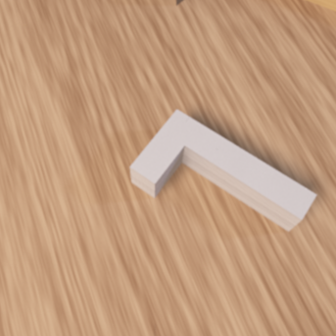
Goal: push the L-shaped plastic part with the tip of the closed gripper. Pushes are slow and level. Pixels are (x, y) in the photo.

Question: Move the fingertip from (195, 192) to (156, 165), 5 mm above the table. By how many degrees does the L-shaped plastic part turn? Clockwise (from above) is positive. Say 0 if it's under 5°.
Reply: 16
